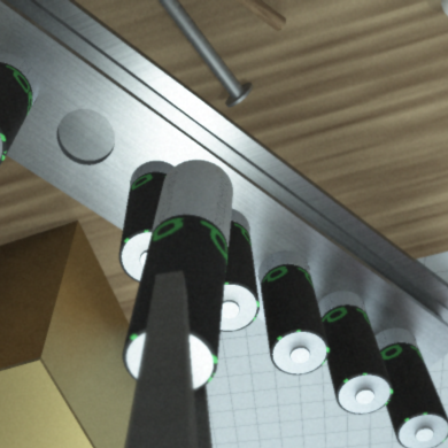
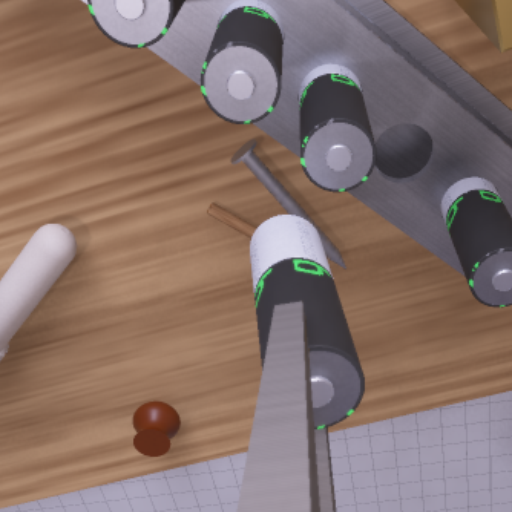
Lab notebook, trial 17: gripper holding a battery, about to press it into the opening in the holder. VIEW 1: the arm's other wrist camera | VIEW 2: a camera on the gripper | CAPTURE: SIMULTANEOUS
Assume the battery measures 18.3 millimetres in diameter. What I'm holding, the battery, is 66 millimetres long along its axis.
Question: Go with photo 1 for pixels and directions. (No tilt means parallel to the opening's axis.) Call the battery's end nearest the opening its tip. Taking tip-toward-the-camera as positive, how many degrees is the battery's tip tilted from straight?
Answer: 5 degrees
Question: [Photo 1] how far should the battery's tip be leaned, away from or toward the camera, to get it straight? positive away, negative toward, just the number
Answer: +5°
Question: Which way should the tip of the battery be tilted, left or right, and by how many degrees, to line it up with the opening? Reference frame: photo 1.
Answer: Left, 4 degrees
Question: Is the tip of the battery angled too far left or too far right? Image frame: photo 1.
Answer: Too far right
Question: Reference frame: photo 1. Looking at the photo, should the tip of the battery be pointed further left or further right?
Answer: It should be pointed further left.
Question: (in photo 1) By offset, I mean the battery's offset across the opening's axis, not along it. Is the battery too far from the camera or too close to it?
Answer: Too close to the camera, by 12 mm.
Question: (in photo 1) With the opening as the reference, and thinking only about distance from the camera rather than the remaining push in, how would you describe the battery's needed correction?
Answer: Further from the camera
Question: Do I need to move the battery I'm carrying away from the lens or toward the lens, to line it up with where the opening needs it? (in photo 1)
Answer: I need to move it away from the lens.
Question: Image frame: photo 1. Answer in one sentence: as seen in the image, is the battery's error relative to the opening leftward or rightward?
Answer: Its error is rightward.
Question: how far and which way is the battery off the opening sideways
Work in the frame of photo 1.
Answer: 34 mm right
